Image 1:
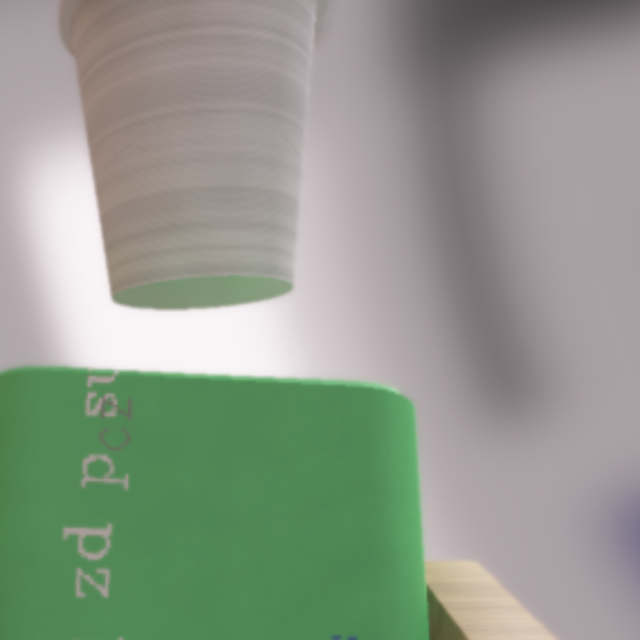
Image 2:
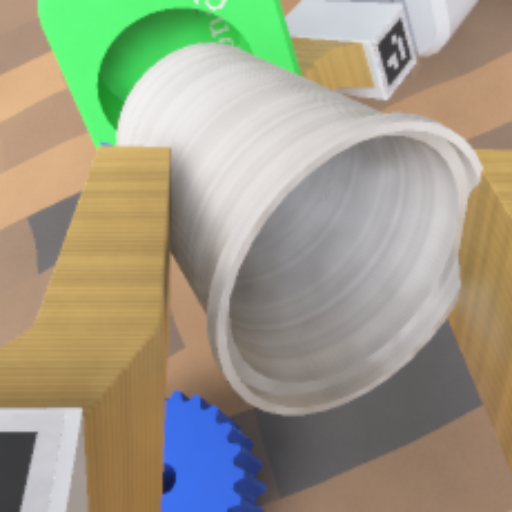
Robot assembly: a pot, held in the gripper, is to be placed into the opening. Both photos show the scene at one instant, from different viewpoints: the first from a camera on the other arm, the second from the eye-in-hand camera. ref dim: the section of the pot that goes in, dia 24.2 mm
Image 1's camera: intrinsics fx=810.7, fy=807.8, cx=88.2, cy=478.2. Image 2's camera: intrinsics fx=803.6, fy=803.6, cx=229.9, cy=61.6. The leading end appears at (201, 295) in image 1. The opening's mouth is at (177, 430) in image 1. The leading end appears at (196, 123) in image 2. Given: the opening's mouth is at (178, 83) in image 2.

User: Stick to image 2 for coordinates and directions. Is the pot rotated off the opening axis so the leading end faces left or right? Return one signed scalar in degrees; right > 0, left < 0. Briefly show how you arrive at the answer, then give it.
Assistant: Leading end at (196, 123)
30 mm back along its center line: (321, 235)
If it were straight, that would be at (239, 254)
The difference has a component of 85.5 px right
At about 9.14 px/mm, that's 85.5 / 9.14 = 9.4 mm
Its tail end leans asin(9.4 / 30) = 18° that way, so its leading end points left
Answer: -18

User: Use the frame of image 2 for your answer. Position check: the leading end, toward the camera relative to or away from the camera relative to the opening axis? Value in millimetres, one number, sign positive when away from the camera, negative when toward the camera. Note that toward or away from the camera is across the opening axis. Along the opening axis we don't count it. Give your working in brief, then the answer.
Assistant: Image 2: leading end at (196, 123), opening at (178, 83)
Image 1: leading end at (201, 295), opening at (177, 430)
Let g be the gap along the axis, d the offset away from image 2's camera, and s the offset to the right in image 2
s ≈ 0.8 mm
In image 2 it looks 6.1 mm out along the axis: 0.45 g + 0.9 d - 0.01 s = 6.1
In image 1 it looks 18.2 mm out along the axis: 0.94 g + 0.02 d + 0.33 s = 18.2
Solving: g = 19.1 mm, d = -2.8 mm
Answer: -2.8
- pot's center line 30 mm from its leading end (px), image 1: (192, 67)
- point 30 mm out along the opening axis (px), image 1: (182, 226)
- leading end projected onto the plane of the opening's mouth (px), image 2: (179, 68)
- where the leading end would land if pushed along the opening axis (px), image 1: (198, 429)

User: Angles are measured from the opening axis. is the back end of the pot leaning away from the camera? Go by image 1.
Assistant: no

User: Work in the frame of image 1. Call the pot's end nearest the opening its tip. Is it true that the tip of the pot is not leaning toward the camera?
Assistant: Yes
